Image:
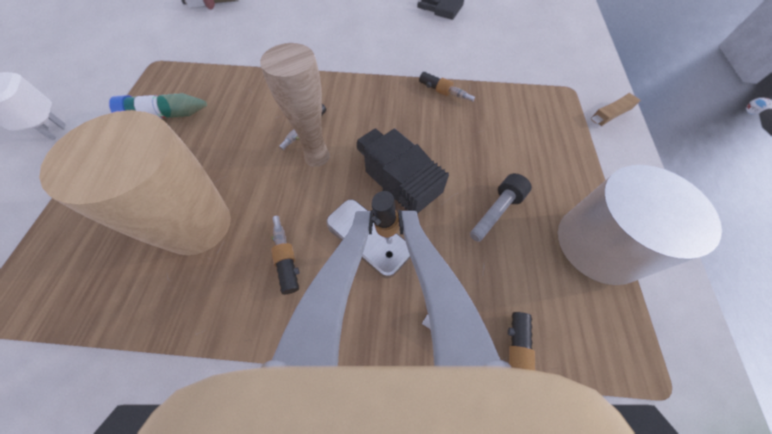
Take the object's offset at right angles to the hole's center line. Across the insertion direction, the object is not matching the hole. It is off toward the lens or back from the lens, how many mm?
Back from the lens, 4.1 mm.
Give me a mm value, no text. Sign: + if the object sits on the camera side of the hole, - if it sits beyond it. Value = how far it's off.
-4.1
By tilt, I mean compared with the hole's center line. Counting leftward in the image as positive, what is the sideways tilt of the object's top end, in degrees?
4°
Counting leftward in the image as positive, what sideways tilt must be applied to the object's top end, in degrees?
-4°
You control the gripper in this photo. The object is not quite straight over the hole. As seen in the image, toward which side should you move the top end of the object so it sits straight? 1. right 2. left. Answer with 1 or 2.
1
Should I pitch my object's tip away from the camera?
No.
